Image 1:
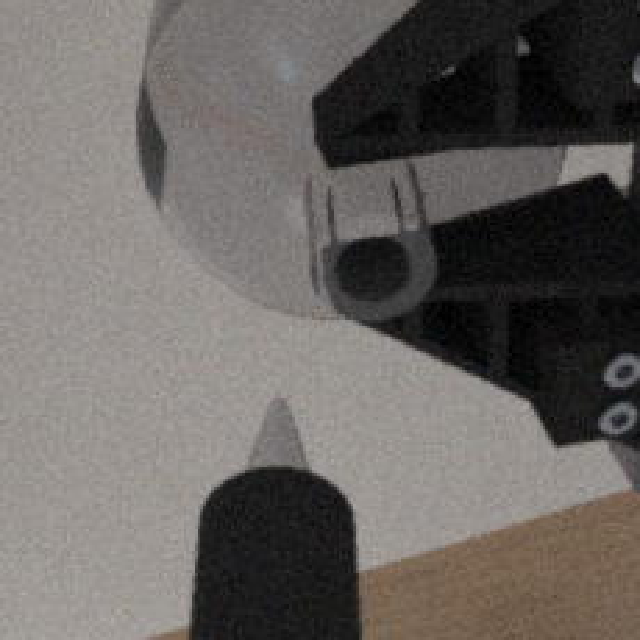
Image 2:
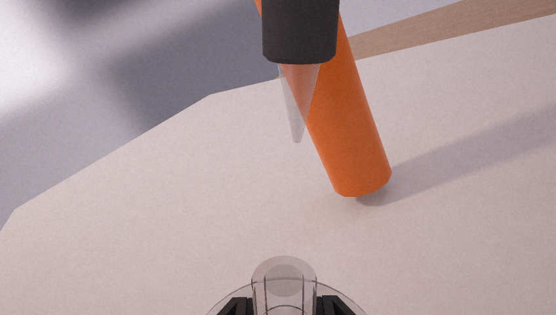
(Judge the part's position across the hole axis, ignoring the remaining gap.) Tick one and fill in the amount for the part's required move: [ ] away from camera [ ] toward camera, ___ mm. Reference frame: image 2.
Toward camera, 11.8 mm
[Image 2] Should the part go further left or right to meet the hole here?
left
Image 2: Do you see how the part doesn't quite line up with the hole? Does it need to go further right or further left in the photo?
It needs to go further left.
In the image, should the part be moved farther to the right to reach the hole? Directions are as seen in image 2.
No
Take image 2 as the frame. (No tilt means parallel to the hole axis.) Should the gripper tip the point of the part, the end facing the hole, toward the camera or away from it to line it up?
Away from it
